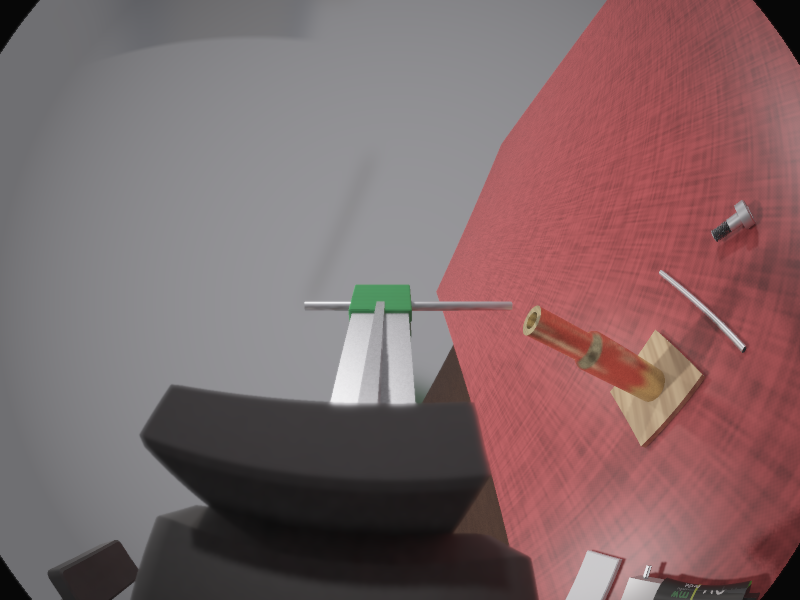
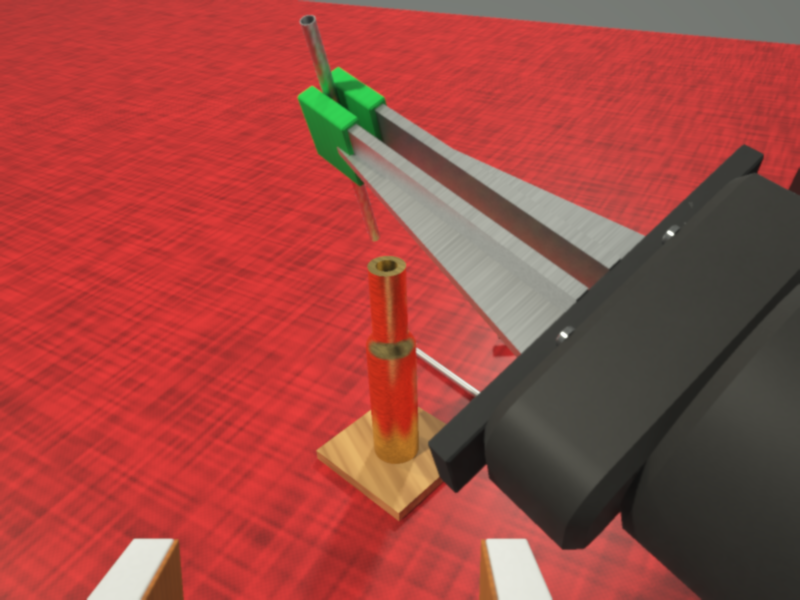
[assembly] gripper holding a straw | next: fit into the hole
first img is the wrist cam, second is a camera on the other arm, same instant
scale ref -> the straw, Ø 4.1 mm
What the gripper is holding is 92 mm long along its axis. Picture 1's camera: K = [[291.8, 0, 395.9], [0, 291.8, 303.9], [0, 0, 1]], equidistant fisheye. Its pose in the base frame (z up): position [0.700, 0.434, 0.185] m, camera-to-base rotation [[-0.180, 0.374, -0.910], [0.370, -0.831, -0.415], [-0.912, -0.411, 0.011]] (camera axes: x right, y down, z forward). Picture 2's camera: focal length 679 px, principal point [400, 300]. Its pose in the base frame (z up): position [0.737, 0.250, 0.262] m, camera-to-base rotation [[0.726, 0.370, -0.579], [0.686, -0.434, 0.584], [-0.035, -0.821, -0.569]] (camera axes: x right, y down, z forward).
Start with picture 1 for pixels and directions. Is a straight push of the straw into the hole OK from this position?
No. Tilt the straw's rear end 23.9° up in the image and 4.7° away from the camera, pivoting on its tip. Shift the straw 1.6 mm down in the image and 5.3 mm toward the camera. Then slide it straight in.
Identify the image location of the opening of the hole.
[531, 320]
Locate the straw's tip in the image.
[510, 305]
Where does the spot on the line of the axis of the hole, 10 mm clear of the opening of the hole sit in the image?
[513, 311]
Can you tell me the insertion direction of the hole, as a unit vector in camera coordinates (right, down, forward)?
[0.91, 0.41, -0.01]
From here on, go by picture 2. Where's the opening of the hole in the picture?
[386, 265]
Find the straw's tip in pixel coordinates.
[374, 236]
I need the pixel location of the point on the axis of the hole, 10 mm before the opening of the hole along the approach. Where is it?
[385, 242]
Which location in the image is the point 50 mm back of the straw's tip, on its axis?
[344, 139]
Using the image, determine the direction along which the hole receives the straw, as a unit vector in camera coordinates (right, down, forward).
[0.04, 0.82, 0.57]
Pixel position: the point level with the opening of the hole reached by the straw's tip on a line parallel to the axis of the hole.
[376, 260]
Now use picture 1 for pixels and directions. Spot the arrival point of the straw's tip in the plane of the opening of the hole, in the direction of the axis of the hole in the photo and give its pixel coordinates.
[529, 315]
